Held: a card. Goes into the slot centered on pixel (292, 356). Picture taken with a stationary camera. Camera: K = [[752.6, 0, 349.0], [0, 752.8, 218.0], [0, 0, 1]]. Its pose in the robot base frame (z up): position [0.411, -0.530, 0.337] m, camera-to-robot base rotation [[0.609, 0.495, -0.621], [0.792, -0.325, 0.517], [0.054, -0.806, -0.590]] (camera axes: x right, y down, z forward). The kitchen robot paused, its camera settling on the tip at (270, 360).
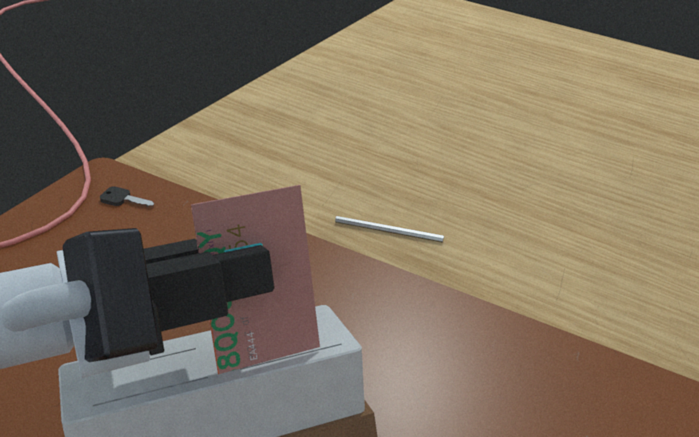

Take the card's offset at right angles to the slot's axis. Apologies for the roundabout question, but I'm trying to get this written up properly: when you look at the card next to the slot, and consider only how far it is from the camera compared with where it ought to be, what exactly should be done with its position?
Move it farther from the camera

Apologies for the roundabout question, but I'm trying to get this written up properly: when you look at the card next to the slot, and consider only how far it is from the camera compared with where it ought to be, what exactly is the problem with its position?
It's too close to the camera

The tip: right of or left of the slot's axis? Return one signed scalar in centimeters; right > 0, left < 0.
-1.12

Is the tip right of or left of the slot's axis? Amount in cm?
left, 1.12 cm

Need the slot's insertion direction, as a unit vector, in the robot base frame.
[0.27, -0.08, -0.96]

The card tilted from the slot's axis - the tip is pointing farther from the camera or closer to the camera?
closer

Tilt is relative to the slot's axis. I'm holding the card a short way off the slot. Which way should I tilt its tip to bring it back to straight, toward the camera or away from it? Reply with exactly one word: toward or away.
away

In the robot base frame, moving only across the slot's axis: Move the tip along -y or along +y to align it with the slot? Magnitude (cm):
+y, 1.22 cm

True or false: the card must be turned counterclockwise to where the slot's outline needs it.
False

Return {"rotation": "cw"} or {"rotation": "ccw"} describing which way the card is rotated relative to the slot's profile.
{"rotation": "ccw"}

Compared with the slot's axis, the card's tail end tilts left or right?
left

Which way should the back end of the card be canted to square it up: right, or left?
It should be canted right.

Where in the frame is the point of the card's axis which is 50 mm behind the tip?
(257, 266)

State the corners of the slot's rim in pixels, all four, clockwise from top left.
(241, 368), (339, 343), (340, 345), (242, 369)

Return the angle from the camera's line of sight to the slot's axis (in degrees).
59°

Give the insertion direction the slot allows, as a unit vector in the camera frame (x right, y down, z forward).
[0.05, 0.93, 0.36]

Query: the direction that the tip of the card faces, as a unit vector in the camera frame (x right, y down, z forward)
[0.10, 0.96, 0.24]

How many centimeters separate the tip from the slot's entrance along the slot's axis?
0.22 cm

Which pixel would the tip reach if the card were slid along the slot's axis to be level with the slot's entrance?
(270, 364)

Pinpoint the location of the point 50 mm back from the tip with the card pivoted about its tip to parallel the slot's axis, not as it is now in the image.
(261, 270)

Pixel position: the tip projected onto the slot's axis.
(291, 352)
